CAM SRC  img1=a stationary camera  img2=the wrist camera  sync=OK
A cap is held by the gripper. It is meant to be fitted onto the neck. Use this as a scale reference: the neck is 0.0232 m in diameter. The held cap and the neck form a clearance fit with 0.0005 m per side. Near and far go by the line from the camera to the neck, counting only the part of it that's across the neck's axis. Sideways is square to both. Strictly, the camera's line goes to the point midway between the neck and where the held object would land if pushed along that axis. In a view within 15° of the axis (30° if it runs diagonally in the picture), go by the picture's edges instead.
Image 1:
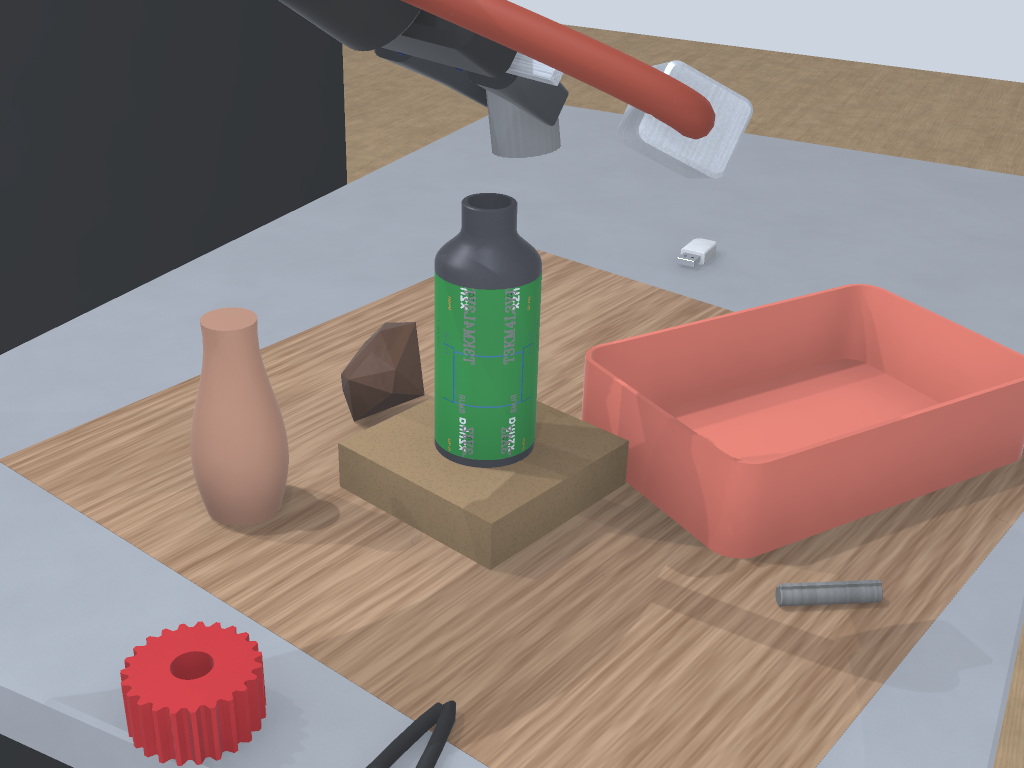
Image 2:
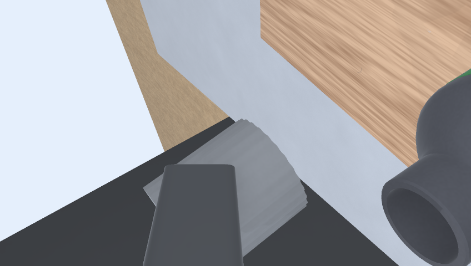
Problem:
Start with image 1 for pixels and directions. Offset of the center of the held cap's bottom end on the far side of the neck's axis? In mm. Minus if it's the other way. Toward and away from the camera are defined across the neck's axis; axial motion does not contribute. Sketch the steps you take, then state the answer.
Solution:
Image 1: leading end at (526, 148), neck at (489, 201)
Image 2: leading end at (270, 163), neck at (419, 225)
Let g be the gap along the axis, d the offset away from image 1's camera, and s the offset to the right in image 1
s ≈ 15.0 mm
In image 1 it looks 23.2 mm out along the axis: 0.95 g + 0.33 d - 0.01 s = 23.2
In image 2 it looks -35.8 mm across the axis (down is positive): -0.65 d - 0.76 s = -35.8
Solving: g = 11.5 mm, d = 37.5 mm
Answer: 37.5
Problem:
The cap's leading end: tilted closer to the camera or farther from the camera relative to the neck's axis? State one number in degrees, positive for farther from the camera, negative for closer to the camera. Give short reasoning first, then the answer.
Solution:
Leading end at (526, 148)
10 mm back along its center line: (524, 125)
If it were straight, that would be at (527, 126)
The difference has a component of 0.2 px farther from the camera
At about 0.64 px/mm, that's 0.2 / 0.64 = 0.3 mm
Its tail end leans asin(0.3 / 10) = 2° that way, so its leading end points closer to the camera
Answer: -2
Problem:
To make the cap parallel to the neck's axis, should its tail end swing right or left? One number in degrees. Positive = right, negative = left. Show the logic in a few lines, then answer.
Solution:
Leading end at (526, 148)
10 mm back along its center line: (524, 125)
If it were straight, that would be at (527, 126)
The difference has a component of 2.8 px left
At about 2.31 px/mm, that's 2.8 / 2.31 = 1.2 mm
Its tail end leans asin(1.2 / 10) = 7° that way, so its leading end points right
Answer: 7
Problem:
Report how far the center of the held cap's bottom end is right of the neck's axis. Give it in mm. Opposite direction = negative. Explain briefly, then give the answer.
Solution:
Leading end at (526, 148), neck at (489, 201)
Gap along the axis ≈ 11.6 mm
Pushed straight on, it lands at (525, 174)
Its miss has a component of 35.1 px right
Scale that way ≈ 2.34 px/mm
Offset = 35.1 / 2.34 = 15.0 mm
Answer: 15.0
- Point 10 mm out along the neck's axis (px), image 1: (490, 178)
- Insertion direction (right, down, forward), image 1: [-0.03, 0.89, 0.46]
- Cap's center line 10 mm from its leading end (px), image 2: (242, 184)
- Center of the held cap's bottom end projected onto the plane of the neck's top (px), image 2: (303, 143)
